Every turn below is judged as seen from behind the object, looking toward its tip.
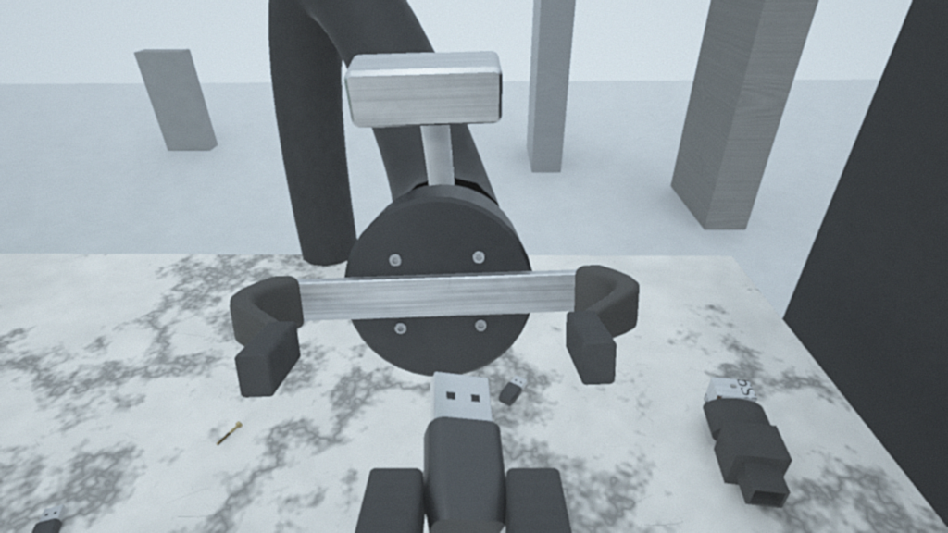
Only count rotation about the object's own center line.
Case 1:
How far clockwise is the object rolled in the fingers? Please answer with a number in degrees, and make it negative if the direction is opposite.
16
